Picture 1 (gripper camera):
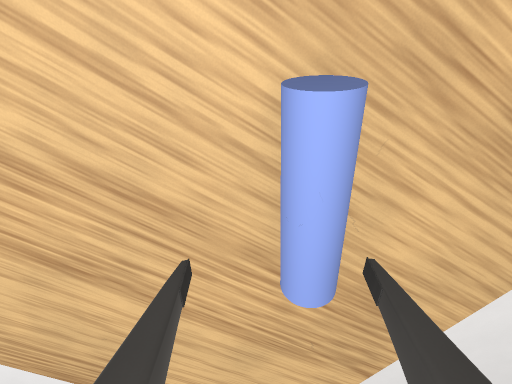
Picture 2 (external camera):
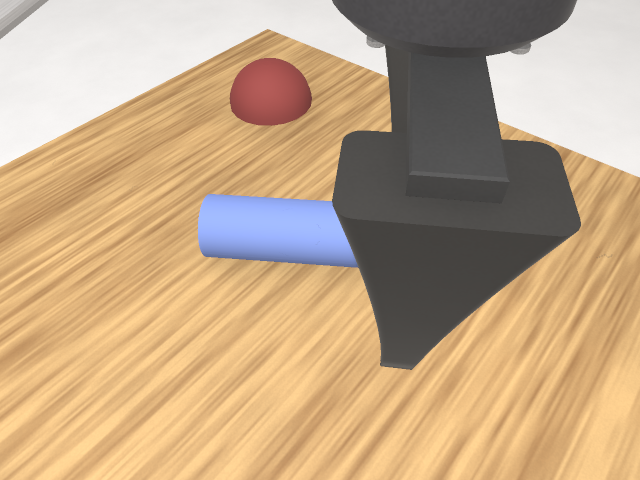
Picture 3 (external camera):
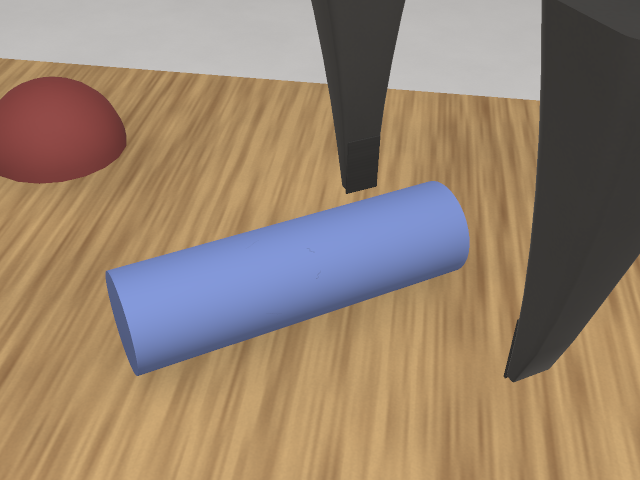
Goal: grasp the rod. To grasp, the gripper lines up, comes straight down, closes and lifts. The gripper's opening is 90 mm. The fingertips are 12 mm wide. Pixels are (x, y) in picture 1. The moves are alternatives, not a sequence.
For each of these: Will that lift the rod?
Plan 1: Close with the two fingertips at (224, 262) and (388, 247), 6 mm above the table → Yes.
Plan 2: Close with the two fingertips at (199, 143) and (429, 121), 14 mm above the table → Yes.
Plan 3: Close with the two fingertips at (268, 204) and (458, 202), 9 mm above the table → Yes.
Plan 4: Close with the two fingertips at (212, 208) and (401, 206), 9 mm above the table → Yes.
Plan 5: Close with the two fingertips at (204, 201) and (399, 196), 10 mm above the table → Yes.
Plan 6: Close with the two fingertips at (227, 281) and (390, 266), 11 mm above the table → Yes.
